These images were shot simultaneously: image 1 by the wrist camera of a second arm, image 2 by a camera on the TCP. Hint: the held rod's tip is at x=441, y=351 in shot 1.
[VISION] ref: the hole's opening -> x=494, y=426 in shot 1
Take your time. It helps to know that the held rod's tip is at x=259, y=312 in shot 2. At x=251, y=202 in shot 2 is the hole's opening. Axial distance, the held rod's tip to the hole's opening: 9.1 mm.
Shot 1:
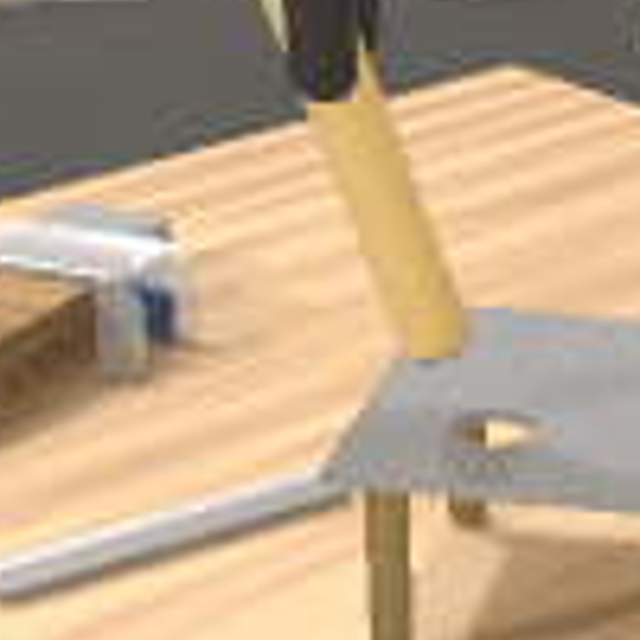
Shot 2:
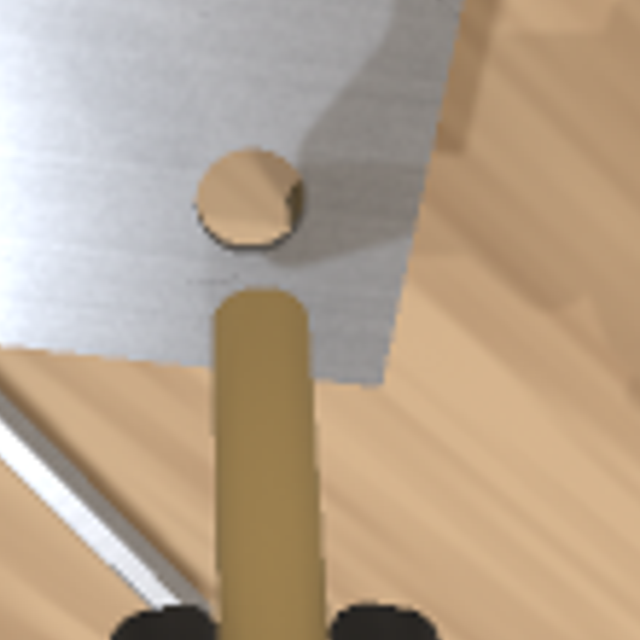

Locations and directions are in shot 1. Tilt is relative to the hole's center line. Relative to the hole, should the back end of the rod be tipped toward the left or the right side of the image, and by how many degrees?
Toward the right side, 18 degrees
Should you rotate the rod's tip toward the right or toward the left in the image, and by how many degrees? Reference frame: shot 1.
Toward the left, 18°
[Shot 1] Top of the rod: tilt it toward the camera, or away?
Toward
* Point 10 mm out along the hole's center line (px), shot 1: x=493, y=344
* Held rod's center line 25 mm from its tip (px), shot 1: x=360, y=144
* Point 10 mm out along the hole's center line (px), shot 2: x=256, y=251
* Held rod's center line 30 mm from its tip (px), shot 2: x=272, y=603
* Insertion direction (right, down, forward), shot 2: [-0.03, -0.58, 0.81]
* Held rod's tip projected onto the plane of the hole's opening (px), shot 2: x=255, y=266
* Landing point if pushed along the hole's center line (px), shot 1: x=443, y=426
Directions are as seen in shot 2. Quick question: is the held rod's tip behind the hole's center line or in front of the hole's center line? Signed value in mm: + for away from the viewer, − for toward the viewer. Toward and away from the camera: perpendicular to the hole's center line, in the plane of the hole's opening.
5.8
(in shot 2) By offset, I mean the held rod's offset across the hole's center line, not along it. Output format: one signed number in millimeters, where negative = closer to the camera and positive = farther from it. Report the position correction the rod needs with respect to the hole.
-5.8
